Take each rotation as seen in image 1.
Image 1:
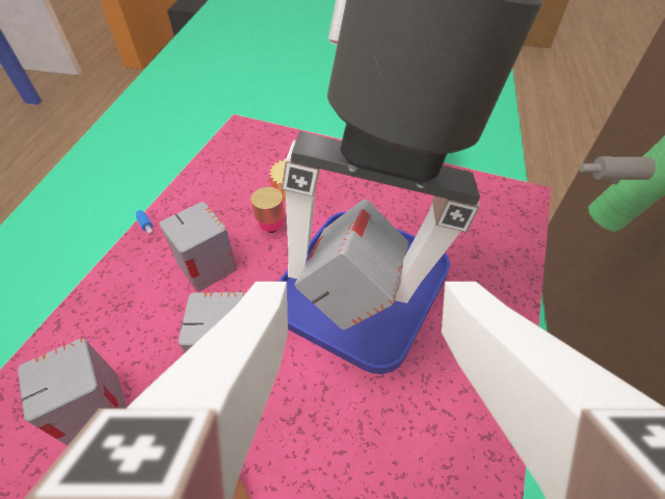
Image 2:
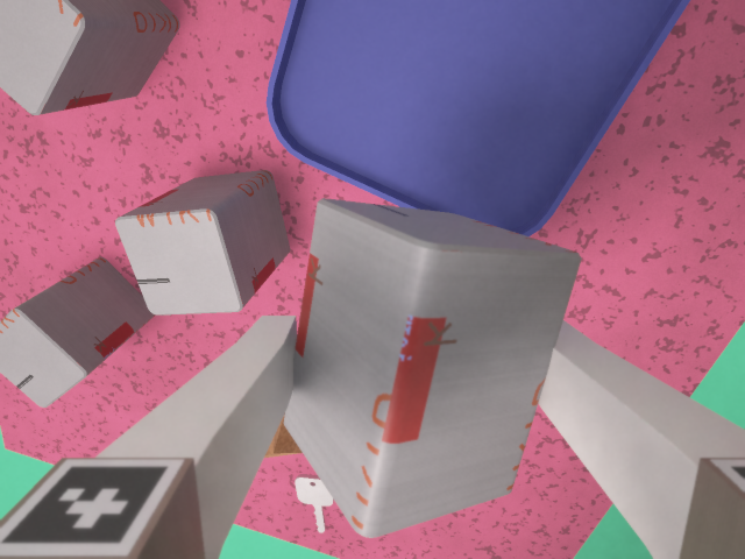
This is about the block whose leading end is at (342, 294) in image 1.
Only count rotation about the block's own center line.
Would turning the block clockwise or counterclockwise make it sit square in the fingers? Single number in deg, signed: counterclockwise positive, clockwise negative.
31
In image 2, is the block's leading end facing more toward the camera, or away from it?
away
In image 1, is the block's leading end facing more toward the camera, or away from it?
toward
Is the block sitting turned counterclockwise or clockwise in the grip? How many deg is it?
clockwise, 31 degrees
